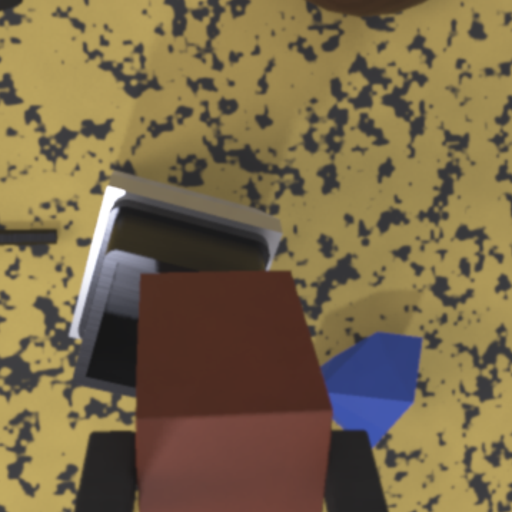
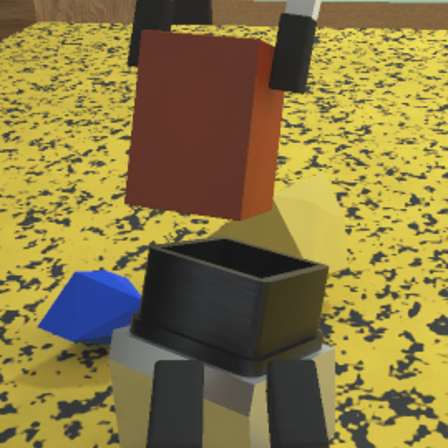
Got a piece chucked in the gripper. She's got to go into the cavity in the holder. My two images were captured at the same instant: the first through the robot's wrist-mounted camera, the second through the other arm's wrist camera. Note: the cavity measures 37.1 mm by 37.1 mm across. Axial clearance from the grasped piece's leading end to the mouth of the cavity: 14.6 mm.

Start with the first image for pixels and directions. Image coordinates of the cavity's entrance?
(168, 337)

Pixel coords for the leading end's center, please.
(214, 333)

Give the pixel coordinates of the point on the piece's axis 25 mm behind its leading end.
(222, 399)

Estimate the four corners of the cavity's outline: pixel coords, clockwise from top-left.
(117, 262), (255, 296), (215, 405), (85, 376)

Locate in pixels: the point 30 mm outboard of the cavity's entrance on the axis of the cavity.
(162, 410)

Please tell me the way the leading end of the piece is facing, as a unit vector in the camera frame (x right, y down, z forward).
[-0.11, -0.45, 0.89]

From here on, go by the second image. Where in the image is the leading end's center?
(201, 207)

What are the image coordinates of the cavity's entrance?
(241, 256)

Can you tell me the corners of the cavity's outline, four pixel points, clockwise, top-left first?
(160, 247), (225, 238), (319, 265), (261, 278)

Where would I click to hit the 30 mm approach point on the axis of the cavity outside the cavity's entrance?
(256, 163)

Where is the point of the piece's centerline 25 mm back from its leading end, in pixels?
(210, 126)

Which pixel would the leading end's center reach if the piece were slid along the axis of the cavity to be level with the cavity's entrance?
(194, 254)

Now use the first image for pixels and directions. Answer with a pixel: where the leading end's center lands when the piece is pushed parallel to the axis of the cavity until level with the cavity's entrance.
(214, 302)

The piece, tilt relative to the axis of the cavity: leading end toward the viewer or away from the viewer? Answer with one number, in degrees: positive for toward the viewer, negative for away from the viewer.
1

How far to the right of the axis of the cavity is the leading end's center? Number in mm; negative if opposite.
11.8

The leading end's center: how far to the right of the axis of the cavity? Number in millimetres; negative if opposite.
11.8

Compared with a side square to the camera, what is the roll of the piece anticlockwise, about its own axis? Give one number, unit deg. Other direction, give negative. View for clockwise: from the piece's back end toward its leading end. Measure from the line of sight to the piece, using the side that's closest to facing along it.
-6

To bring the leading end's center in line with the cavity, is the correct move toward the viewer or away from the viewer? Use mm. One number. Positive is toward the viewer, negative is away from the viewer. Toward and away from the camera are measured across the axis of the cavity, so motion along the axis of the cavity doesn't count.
-11.4

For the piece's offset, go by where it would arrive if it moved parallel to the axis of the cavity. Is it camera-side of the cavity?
Yes.

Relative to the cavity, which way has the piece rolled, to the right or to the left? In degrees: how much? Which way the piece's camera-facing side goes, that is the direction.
Left, 16°

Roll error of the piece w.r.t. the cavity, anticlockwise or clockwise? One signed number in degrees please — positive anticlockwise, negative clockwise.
16

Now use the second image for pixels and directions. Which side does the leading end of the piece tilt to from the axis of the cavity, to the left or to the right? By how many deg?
Right, 3°

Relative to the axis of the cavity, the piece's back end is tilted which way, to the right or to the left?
Left
